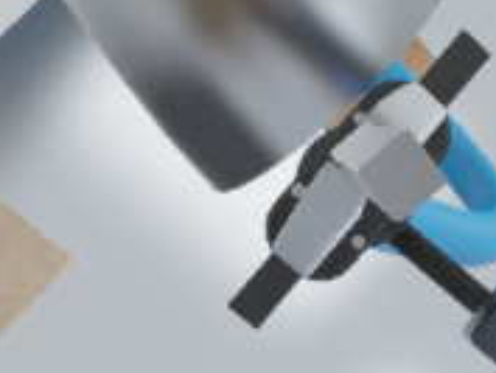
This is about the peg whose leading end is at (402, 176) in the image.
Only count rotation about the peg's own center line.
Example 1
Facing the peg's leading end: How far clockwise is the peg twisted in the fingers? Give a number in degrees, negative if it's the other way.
8.6

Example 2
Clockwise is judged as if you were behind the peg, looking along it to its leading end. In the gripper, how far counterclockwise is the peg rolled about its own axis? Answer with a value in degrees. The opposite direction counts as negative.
8.6

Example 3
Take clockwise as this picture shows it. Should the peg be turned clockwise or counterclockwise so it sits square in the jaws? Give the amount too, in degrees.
Counterclockwise, 8.6°

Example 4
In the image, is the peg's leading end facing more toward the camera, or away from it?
Toward
